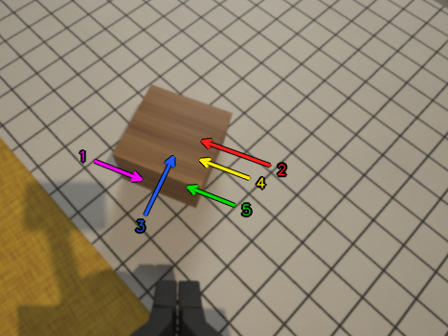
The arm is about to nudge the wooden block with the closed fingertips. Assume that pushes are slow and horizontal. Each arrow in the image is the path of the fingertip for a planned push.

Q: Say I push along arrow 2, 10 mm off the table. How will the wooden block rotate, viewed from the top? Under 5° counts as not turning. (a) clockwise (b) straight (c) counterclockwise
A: c

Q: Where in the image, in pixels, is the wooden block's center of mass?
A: (174, 148)

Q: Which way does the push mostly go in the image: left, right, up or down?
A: left

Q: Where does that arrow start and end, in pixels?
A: From (269, 165) to (202, 141)
